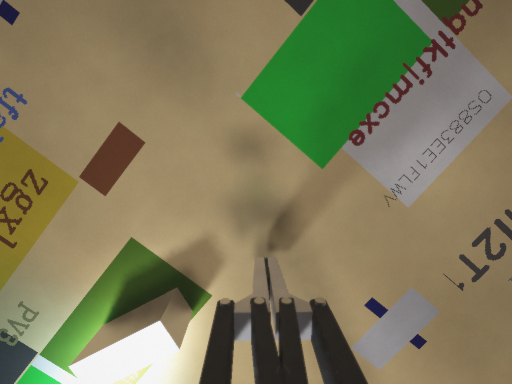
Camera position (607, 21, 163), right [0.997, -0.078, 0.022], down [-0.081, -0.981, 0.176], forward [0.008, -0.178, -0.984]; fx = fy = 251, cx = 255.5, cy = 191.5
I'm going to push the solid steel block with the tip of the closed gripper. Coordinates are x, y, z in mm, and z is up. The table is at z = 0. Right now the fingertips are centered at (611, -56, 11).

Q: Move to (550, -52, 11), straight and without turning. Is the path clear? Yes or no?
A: Yes

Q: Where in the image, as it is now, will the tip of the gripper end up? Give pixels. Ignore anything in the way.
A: (171, 269)

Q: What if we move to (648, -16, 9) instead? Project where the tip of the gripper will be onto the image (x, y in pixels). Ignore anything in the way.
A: (319, 201)

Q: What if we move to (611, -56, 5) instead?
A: (265, 262)

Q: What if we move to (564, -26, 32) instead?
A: (178, 241)
